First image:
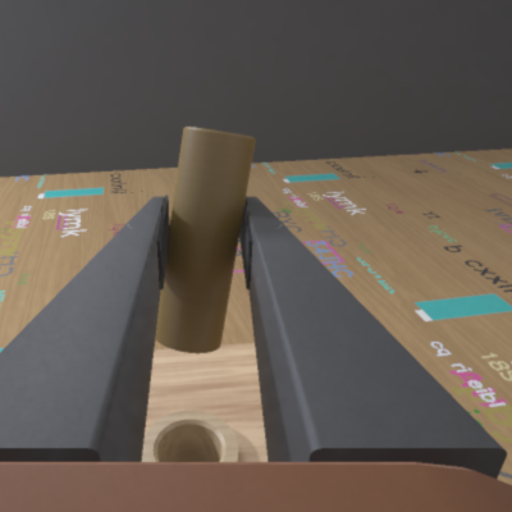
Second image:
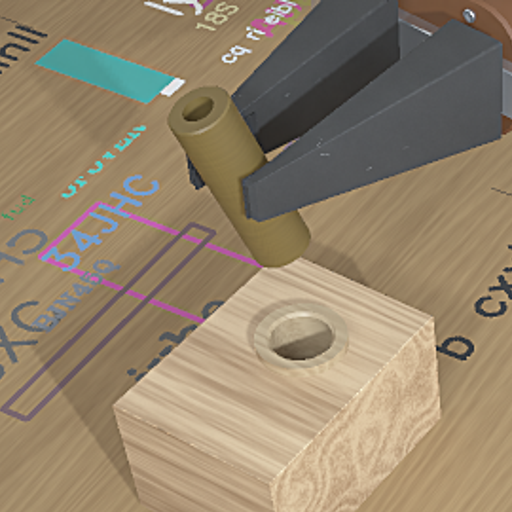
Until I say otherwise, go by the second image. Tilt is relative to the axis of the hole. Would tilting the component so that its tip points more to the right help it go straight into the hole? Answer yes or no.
no
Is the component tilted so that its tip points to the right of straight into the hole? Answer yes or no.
yes
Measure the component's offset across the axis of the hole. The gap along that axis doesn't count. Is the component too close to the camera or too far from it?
Too close
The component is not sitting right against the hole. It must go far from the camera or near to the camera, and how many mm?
Far from the camera, by 1.4 mm.
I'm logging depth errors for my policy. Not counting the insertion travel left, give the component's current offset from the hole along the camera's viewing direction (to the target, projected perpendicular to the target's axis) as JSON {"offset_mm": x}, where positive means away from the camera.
{"offset_mm": -1.4}
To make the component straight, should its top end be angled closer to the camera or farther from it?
It should be angled farther from the camera.
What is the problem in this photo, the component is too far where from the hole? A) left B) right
A
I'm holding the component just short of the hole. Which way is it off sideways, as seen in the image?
Left.
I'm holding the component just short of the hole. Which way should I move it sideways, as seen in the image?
Right.
